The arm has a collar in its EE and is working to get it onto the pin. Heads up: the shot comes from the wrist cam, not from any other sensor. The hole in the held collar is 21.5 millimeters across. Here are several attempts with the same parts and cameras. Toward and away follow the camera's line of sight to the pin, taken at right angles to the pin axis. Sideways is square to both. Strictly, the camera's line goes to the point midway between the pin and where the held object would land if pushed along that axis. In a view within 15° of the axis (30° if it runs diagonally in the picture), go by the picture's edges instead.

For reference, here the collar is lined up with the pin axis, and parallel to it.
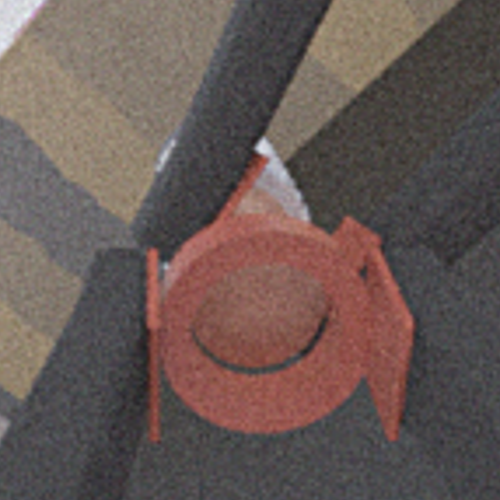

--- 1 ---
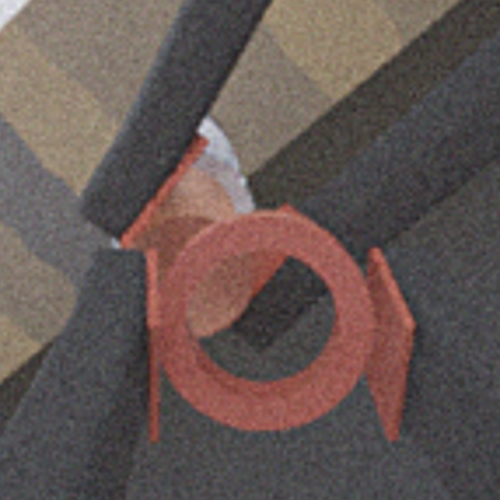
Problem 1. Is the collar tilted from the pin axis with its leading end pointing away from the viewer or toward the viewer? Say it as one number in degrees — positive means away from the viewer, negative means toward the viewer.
12
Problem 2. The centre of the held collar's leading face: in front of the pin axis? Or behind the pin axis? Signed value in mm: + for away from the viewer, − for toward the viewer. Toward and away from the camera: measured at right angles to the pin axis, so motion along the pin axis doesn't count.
3.7
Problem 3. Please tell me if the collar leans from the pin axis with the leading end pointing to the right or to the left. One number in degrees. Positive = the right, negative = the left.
4
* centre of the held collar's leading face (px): (262, 312)
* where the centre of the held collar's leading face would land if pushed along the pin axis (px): (253, 284)
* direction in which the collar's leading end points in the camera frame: [0.13, -0.17, 0.98]
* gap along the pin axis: 12.8 mm

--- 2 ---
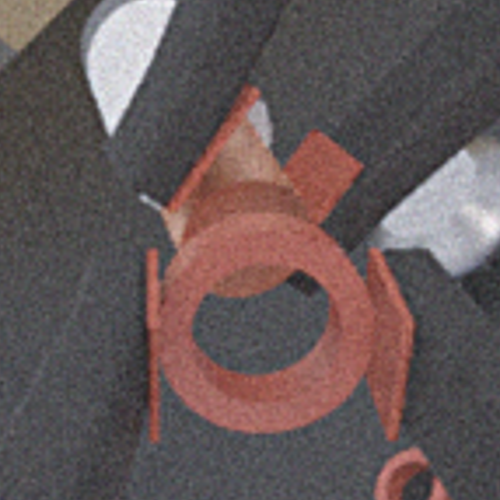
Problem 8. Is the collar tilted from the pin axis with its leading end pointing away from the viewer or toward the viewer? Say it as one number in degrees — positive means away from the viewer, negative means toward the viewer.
16
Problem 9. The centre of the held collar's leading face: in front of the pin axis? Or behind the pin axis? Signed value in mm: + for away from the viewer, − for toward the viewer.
6.0
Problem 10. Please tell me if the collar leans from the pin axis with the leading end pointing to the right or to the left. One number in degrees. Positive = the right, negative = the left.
3
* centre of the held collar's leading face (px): (258, 310)
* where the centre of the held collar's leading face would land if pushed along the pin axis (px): (242, 277)
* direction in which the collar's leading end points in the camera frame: [0.01, -0.34, 0.94]
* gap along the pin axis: 9.4 mm
